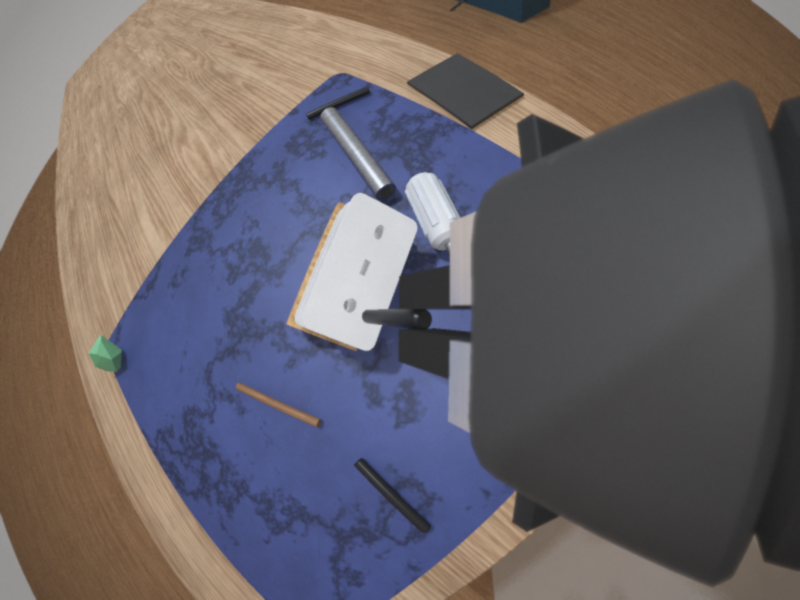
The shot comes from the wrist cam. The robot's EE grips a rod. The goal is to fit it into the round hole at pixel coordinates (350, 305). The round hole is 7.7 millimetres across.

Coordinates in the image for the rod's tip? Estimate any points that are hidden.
(368, 316)
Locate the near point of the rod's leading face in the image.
(362, 316)
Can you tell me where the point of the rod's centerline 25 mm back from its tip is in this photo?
(386, 317)
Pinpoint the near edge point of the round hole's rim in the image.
(343, 305)
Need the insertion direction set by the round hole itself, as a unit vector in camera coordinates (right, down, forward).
[-0.42, 0.03, 0.91]
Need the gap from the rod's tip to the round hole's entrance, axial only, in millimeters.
8
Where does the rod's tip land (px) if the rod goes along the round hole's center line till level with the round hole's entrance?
(363, 316)
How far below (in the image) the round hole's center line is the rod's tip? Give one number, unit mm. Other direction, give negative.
5
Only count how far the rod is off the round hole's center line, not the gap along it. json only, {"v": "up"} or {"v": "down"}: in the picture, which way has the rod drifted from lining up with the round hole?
{"v": "down"}
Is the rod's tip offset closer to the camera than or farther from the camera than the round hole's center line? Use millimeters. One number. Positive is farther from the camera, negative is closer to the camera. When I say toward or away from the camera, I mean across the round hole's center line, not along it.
7
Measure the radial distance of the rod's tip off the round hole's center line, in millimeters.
9
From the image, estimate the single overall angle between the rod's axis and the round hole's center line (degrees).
0
